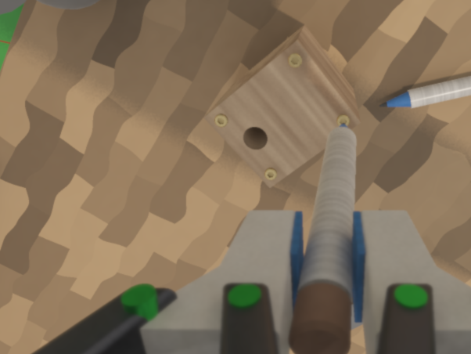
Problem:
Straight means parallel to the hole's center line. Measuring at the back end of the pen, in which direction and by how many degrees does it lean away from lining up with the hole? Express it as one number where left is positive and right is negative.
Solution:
+4°
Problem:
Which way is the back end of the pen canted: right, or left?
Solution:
It's canted left.
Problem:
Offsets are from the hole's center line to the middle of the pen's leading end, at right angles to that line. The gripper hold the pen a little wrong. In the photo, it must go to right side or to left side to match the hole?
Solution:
Left side
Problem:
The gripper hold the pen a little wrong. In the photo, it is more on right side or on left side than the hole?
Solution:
Right side
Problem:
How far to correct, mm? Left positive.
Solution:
34 mm
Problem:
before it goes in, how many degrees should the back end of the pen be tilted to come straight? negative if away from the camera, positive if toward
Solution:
+2°
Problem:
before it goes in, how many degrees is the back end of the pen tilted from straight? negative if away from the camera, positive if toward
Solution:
-2°
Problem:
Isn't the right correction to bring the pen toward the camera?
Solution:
No
